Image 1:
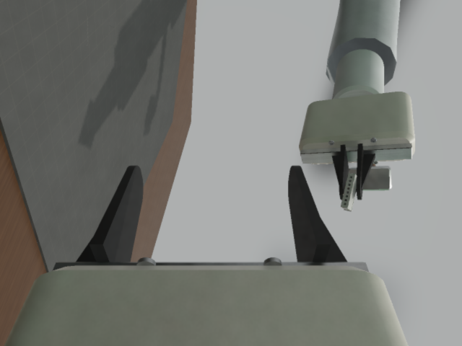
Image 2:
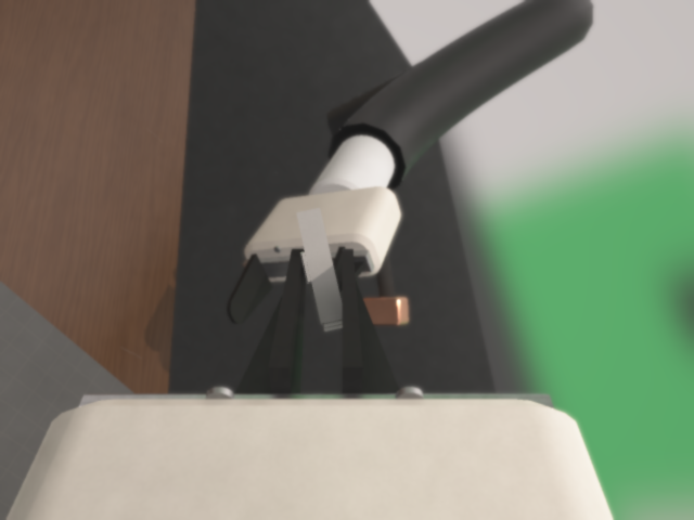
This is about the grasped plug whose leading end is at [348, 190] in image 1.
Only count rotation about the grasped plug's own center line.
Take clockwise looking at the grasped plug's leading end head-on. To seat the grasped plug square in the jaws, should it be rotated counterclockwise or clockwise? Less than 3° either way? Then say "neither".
counterclockwise
